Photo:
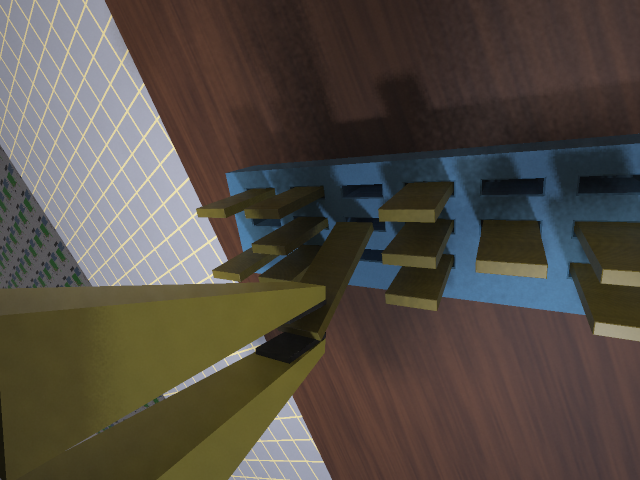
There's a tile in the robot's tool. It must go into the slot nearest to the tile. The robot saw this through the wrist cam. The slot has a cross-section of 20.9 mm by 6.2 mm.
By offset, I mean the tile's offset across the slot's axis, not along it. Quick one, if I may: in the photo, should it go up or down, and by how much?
Up, 0.9 mm

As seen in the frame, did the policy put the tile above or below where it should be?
Below

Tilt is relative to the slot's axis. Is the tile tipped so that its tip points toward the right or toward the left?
Its tip points toward the left.

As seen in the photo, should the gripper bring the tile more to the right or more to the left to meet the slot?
It should bring it more to the right.

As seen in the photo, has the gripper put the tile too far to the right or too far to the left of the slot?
It has put it too far to the left.

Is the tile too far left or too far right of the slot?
left

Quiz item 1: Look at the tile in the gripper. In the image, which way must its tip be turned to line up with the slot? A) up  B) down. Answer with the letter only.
B
